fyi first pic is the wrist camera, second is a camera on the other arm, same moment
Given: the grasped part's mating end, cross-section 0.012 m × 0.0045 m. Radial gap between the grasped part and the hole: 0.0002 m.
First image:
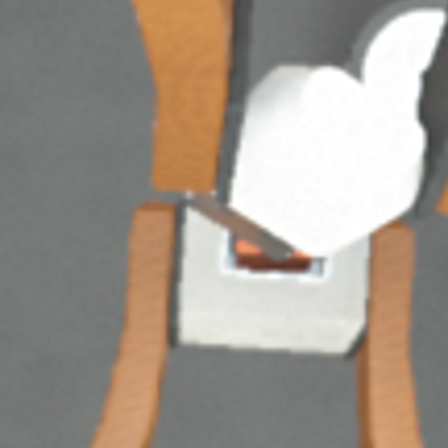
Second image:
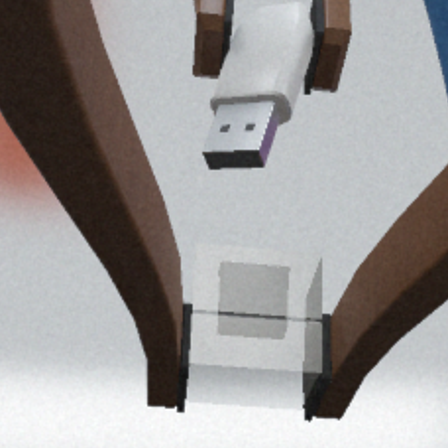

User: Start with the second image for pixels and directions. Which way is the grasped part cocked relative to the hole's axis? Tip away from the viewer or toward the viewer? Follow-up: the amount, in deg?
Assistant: Toward, 1°

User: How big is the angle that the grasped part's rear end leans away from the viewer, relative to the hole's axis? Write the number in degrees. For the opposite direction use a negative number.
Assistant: 1

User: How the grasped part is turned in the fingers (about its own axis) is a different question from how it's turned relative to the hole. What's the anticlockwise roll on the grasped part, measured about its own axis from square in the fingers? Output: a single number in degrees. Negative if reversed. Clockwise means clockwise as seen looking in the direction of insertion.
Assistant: -24

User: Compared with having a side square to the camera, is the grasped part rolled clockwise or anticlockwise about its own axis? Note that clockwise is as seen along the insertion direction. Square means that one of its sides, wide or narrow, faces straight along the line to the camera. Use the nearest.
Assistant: Clockwise

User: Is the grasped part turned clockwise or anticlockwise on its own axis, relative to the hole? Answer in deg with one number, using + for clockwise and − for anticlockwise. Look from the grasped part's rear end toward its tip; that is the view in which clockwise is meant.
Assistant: 25

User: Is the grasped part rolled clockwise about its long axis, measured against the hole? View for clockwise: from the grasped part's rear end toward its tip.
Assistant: Yes

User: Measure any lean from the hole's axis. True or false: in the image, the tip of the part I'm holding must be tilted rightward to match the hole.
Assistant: True

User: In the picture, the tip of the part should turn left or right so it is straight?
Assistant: right

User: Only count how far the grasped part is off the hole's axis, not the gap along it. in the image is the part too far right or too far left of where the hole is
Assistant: too far left

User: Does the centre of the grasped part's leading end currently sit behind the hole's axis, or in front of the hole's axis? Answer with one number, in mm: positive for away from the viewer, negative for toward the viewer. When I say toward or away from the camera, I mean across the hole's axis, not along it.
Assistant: -2.1

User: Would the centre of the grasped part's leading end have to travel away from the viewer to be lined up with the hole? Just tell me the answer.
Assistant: Yes
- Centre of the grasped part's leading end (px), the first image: x=241, y=217
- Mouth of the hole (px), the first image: x=276, y=254
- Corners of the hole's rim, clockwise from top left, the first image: x=226, y=231, x=327, y=238, x=325, y=278, x=223, y=271
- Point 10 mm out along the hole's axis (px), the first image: x=281, y=234
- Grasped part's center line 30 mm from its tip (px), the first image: x=335, y=143
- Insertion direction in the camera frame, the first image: [-0.03, 0.11, 0.99]
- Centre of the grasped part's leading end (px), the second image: x=232, y=160
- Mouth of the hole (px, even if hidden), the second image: x=253, y=272
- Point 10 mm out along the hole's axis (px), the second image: x=255, y=226
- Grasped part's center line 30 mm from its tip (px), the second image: x=273, y=42
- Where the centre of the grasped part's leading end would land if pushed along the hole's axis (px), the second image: x=228, y=265
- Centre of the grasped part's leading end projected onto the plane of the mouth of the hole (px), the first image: x=234, y=265
